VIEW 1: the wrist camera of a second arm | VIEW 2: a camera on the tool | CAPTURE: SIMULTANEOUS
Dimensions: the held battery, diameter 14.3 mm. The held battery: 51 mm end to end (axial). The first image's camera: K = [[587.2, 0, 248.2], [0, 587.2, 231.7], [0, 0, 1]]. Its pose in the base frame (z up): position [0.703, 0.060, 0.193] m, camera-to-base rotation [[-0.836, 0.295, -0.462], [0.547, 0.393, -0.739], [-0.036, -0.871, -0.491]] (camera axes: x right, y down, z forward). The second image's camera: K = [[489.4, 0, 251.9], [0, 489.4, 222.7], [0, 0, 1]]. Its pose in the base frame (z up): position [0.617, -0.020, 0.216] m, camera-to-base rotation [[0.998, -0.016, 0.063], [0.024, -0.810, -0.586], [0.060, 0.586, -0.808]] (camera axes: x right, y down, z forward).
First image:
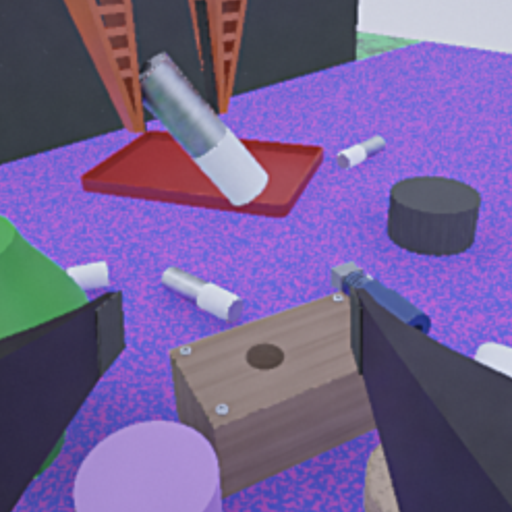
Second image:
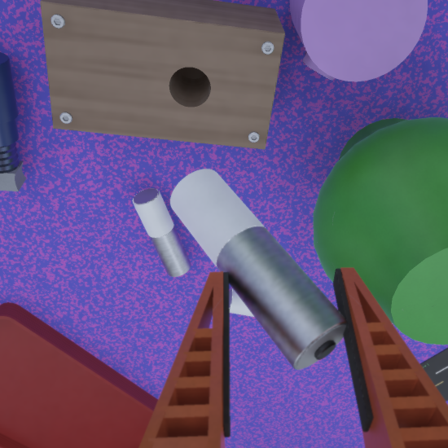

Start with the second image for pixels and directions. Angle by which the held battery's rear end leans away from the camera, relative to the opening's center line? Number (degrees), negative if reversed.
11
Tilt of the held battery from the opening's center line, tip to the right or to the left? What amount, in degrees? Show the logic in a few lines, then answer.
Tip at x=194, y=190
50 mm back along its center line: x=323, y=347
If it were straight, that would be at x=184, y=350
The difference has a component of 148.2 px to the right
At about 5.38 px/mm, that's 148.2 / 5.38 = 27.5 mm
Its rear end leans asin(27.5 / 50) = 33° that way, so its tip points to the left
Answer: 33° left
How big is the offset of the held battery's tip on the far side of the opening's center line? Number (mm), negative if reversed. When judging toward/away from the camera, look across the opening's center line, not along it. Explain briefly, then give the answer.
The second image: tip at x=194, y=190, opening at x=190, y=87
The first image: tip at x=250, y=189, opening at x=264, y=356
Let g be the gap along the axis, d the offset away from the second image's camera, and s the offset to the right in the second image
s ≈ 4.2 mm
In the second image it looks 24.5 mm out along the axis: 0.35 g + 0.93 d - 0.03 s = 24.5
In the first image it looks 53.1 mm out along the axis: 0.75 g + 0.59 d - 0.29 s = 53.1
Solving: g = 73.3 mm, d = -1.1 mm
Answer: -1.1
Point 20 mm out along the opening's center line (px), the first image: x=263, y=315
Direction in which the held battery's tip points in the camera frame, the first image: [0.59, 0.65, 0.48]
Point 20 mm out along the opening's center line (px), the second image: x=187, y=109
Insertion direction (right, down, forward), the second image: [-0.06, -0.59, 0.81]
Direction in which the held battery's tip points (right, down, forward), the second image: [-0.57, -0.66, 0.50]
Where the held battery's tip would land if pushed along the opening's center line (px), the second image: x=201, y=85
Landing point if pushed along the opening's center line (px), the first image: x=256, y=361
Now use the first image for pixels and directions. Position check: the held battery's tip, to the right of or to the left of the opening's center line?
Left
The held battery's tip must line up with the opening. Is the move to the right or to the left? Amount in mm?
3.2 mm right
